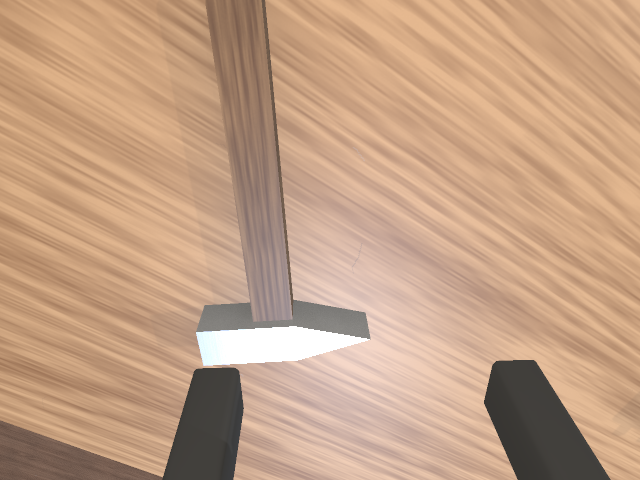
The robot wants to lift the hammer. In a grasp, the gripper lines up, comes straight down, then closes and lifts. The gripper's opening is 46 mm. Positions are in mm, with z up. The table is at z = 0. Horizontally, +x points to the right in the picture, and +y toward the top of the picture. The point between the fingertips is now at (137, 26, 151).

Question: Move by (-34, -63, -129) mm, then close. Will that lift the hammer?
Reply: No.

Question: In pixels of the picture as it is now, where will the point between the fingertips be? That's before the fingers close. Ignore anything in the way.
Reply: (260, 283)
